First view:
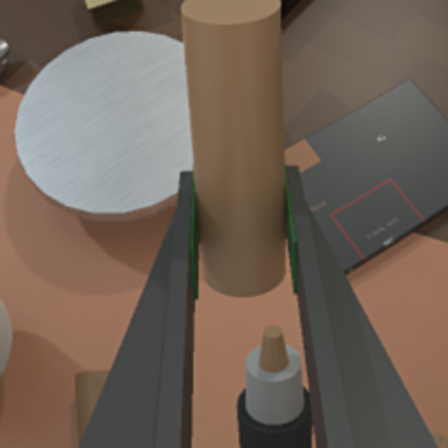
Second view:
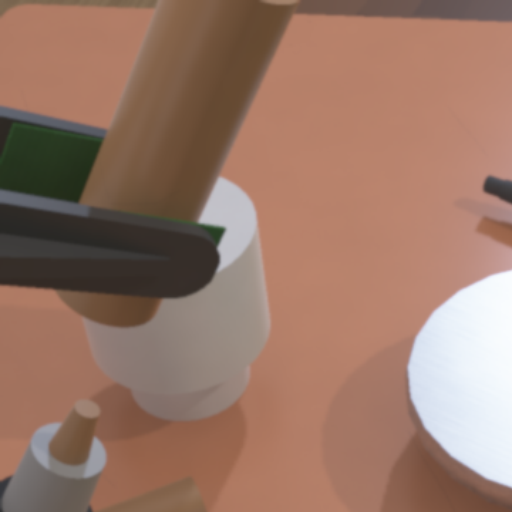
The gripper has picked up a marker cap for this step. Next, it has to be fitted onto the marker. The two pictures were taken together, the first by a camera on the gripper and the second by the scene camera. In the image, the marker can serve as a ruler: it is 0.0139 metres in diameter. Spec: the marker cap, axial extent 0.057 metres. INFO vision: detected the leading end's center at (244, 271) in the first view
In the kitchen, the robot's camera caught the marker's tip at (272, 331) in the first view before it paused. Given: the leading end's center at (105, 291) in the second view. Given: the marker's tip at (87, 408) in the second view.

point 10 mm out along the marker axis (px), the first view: (271, 298)
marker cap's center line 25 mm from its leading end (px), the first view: (239, 168)
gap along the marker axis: 20 mm
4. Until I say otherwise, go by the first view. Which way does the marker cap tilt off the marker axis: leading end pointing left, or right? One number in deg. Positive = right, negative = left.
-0.1
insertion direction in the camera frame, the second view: [-0.46, 0.72, 0.52]
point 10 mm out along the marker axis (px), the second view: (107, 364)
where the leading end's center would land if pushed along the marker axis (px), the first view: (248, 340)
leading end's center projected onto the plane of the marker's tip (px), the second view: (66, 383)
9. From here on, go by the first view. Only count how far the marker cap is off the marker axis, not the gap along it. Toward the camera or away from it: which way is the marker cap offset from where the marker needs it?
Toward
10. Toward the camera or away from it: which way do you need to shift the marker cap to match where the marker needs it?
Away
